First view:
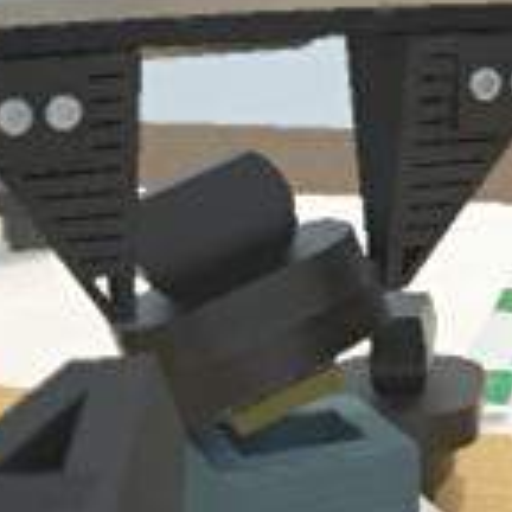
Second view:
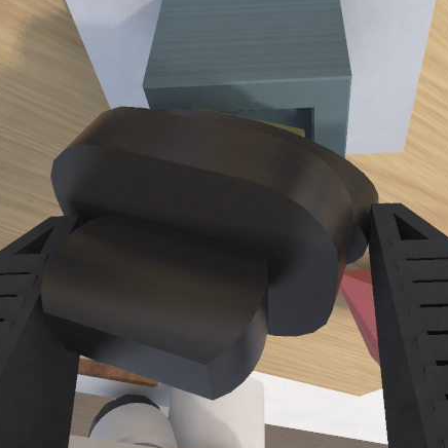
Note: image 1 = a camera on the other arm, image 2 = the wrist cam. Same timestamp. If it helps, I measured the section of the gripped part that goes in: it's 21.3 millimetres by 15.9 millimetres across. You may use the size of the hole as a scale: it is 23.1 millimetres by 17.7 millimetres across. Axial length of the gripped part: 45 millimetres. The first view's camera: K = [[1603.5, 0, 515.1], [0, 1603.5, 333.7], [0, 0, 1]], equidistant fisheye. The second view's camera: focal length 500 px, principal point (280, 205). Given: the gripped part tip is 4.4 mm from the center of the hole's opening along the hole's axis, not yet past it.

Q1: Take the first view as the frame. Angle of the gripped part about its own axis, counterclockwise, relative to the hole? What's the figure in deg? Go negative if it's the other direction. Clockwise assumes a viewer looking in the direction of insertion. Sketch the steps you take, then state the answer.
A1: Across its leading end, its midline runs from (233, 427) to (331, 379)
Matched to the hole, that would run from (233, 427) to (330, 379)
So it's rolled about 2° clockwise
Answer: -2

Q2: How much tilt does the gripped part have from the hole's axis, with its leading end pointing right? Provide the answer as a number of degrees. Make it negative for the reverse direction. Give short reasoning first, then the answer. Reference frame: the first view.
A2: Leading end at (282, 403)
30 mm back along its center line: (219, 253)
If it were straight, that would be at (277, 242)
The difference has a component of 58.7 px left
At about 5.61 px/mm, that's 58.7 / 5.61 = 10.5 mm
Its rear end leans asin(10.5 / 30) = 20° that way, so its leading end points right
Answer: +20

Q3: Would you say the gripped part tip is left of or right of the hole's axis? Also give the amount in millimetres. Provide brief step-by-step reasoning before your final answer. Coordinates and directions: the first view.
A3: Leading end at (282, 403), hole at (290, 431)
Gap along the axis ≈ 4.4 mm
Pushed straight in, it lands at (283, 426)
Its miss has a component of 6.8 px left
Scale that way ≈ 5.47 px/mm
Offset = 6.8 / 5.47 = 1.2 mm
Answer: left, 1.2 mm

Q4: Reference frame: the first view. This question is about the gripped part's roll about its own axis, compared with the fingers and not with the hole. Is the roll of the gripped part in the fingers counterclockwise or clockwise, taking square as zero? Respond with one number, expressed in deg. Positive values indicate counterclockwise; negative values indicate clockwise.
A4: -4

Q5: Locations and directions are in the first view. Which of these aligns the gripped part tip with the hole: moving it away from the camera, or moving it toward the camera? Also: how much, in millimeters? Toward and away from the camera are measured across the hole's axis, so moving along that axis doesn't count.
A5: toward, 2.8 mm

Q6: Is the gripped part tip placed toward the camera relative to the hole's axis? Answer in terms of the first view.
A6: no
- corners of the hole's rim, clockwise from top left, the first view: (215, 425), (332, 408), (367, 437), (244, 455)
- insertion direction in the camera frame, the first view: [-0.01, 0.96, 0.28]
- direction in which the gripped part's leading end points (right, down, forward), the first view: [0.34, 0.90, 0.28]
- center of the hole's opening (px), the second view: (254, 145)
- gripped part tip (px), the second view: (251, 150)
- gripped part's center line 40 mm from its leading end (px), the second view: (149, 323)
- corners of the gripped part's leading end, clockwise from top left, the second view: (198, 107), (303, 129), (299, 191), (206, 168)
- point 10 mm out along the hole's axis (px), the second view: (253, 183)
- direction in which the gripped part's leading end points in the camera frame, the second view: [0.31, -0.67, 0.67]
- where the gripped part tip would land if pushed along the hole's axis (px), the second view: (251, 134)

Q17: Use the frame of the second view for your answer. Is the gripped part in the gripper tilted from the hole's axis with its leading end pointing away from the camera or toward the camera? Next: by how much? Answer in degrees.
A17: away, 6°
